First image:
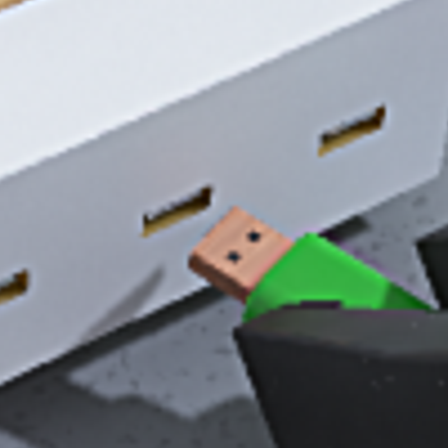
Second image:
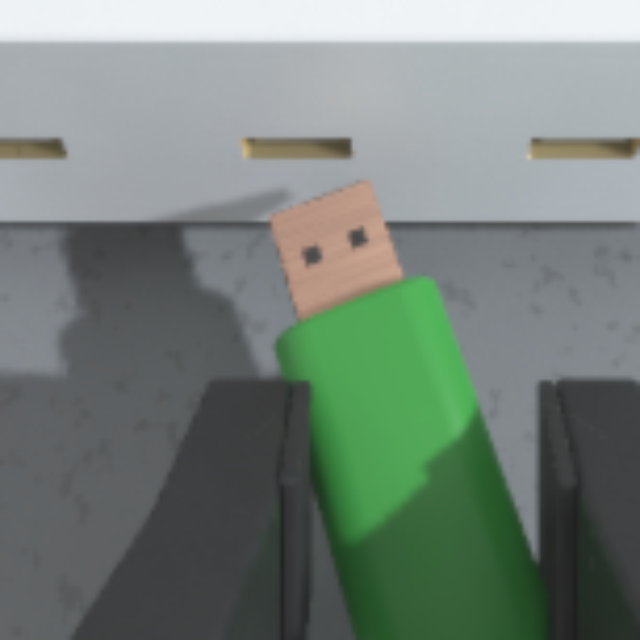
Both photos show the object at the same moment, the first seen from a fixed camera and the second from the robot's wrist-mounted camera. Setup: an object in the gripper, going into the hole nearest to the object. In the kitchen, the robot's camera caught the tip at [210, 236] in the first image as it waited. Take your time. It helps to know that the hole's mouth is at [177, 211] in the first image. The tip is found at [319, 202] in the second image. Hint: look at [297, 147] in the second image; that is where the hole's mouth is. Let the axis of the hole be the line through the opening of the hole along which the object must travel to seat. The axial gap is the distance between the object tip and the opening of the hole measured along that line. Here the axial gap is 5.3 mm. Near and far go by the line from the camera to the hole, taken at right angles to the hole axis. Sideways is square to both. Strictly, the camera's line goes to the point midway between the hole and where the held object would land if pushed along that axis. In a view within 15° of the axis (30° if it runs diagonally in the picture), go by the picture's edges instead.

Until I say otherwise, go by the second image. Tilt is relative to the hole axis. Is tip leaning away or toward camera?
toward
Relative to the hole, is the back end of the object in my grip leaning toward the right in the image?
Yes
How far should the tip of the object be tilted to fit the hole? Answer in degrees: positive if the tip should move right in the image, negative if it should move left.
+21°
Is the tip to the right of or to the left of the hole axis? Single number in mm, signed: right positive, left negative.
2.9
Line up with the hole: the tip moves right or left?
left
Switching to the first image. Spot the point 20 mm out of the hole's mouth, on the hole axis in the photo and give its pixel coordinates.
[253, 293]
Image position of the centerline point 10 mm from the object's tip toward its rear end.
[264, 270]
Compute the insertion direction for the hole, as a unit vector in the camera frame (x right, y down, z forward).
[-0.51, -0.64, 0.58]
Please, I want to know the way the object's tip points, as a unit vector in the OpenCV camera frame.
[-0.78, -0.53, 0.35]
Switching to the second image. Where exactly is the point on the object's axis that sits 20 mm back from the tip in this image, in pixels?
[379, 389]
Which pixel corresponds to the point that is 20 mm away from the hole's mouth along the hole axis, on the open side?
[286, 333]
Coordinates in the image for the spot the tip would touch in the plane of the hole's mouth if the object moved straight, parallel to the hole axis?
[321, 157]
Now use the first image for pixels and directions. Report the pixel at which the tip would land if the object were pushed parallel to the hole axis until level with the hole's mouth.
[191, 215]
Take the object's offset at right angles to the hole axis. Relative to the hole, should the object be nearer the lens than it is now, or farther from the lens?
Nearer
